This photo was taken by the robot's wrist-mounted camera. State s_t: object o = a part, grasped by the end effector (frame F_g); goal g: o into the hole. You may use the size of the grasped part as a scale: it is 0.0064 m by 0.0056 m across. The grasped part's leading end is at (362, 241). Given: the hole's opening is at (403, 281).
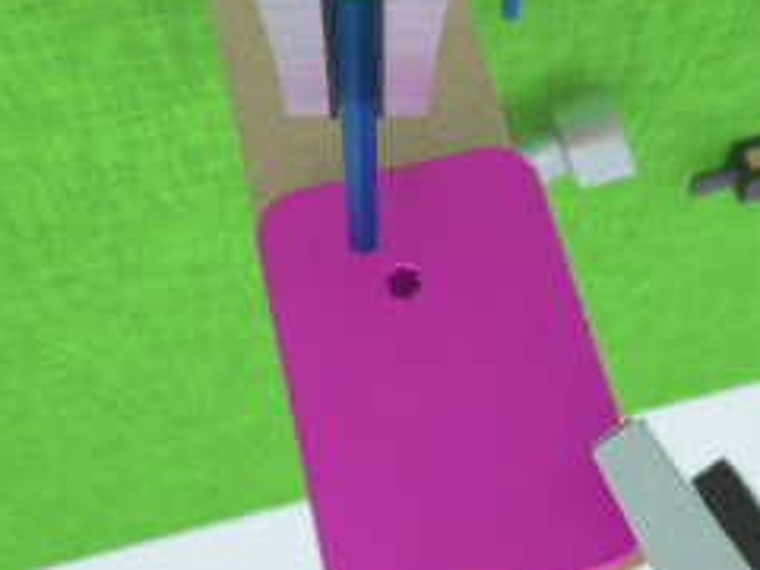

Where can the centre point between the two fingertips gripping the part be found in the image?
(357, 94)

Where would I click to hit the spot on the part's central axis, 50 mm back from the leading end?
(357, 91)

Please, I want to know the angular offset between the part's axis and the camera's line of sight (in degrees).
26.9°

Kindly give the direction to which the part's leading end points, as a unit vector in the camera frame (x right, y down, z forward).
[-0.05, 0.51, 0.86]

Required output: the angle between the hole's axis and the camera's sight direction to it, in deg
20.5°

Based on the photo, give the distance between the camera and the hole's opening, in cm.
21.8 cm

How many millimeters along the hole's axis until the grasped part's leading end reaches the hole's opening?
6.3 mm

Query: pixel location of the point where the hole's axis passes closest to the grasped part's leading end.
(403, 269)

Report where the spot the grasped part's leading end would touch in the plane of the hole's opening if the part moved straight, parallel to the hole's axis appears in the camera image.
(364, 254)

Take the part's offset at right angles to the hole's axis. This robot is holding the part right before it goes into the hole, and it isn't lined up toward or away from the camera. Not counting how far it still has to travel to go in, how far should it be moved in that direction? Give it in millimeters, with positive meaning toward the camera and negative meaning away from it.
+6.3 mm

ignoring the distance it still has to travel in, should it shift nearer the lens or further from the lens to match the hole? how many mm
nearer the lens, 6.3 mm

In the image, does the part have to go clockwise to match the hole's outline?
No.

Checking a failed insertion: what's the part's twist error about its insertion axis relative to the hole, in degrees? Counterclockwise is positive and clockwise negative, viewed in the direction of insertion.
-9.6°

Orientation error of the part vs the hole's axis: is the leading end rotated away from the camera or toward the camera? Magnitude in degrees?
Toward, 4.2°

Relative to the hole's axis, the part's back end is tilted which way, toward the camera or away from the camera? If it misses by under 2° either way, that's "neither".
Away

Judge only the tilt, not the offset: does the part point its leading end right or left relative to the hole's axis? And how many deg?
Left, 2.2°

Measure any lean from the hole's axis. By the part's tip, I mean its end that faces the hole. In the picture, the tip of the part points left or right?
left
